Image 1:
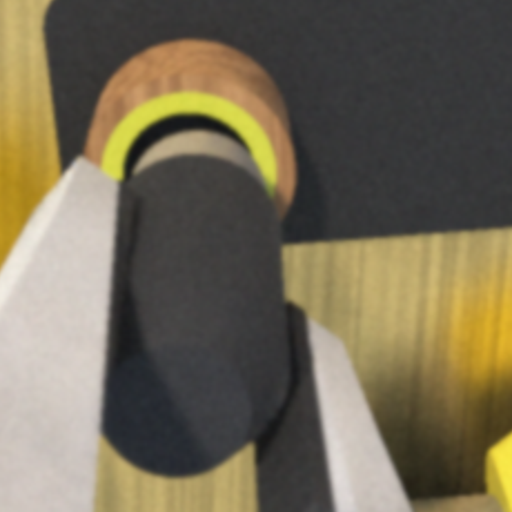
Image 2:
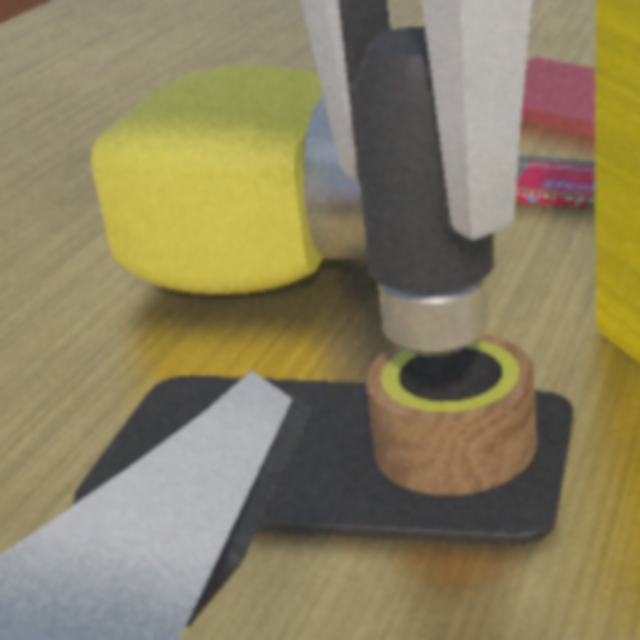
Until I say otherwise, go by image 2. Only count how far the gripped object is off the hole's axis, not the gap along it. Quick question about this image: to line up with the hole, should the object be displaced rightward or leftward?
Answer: It should be displaced rightward.

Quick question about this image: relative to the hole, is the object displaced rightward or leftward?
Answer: It's displaced leftward.

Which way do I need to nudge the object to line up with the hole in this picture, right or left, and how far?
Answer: Right, 2.0 mm

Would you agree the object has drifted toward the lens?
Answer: Yes

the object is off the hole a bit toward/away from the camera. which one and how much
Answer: toward, 1.2 mm

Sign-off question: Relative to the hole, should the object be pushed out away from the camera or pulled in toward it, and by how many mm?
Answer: Out away from the camera, 1.2 mm

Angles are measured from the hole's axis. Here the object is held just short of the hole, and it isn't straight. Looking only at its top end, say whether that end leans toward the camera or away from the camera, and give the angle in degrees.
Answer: Toward the camera, 2°

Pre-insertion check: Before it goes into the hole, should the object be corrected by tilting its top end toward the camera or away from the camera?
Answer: Its top end should be tilted 2° away from the camera.
